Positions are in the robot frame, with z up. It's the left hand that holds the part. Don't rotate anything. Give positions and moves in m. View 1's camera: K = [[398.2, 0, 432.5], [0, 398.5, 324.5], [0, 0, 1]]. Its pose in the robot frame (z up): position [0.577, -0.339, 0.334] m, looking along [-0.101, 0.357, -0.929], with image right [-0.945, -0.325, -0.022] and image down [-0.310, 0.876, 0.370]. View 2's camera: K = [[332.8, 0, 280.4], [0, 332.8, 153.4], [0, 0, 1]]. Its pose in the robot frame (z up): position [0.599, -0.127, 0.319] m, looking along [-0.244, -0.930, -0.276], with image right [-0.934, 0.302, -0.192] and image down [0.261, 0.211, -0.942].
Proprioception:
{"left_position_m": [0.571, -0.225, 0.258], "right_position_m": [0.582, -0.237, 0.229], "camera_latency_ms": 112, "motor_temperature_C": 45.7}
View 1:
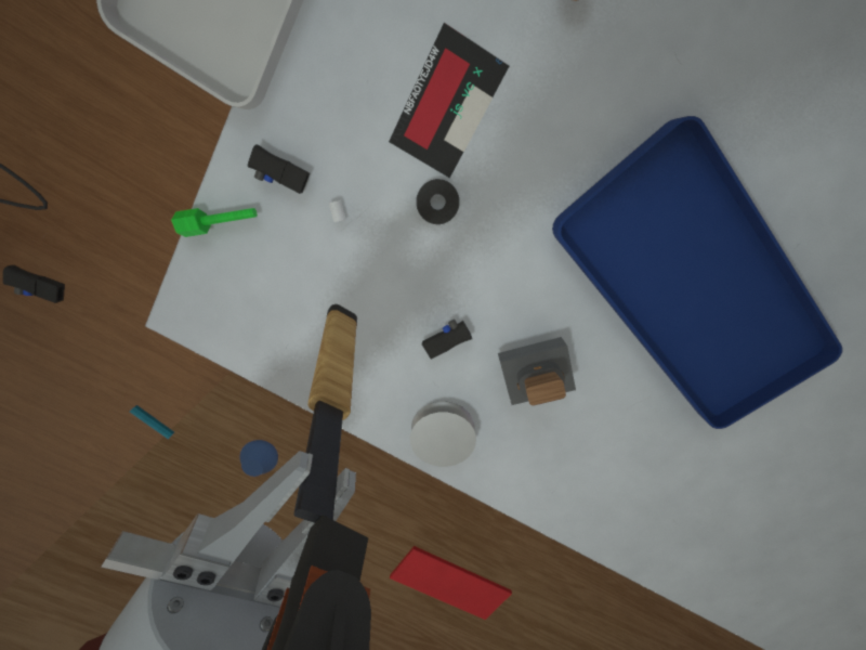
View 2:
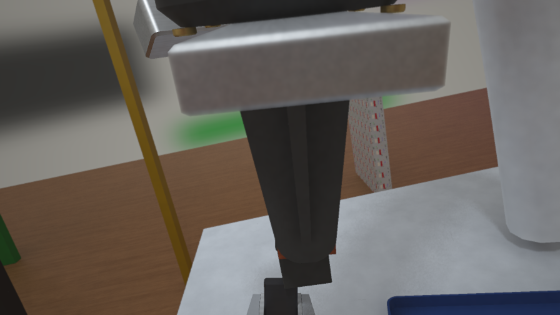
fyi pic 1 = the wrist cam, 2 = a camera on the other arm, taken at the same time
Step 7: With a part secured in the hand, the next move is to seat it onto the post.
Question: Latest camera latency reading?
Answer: 112 ms
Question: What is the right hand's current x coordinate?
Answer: 0.582
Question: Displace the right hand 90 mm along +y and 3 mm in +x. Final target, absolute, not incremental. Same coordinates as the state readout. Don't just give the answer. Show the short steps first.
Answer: Now at [0.582, -0.237, 0.229]
Move by [0.003, 0.090, 0.000]
x: 0.582 + 0.003 = 0.585
y: -0.237 + 0.090 = -0.147
z: 0.229 + 0.000 = 0.229
Final answer: [0.585, -0.147, 0.229]
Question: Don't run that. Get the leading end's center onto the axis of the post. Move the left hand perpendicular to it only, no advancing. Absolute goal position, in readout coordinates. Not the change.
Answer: [0.580, -0.228, 0.260]
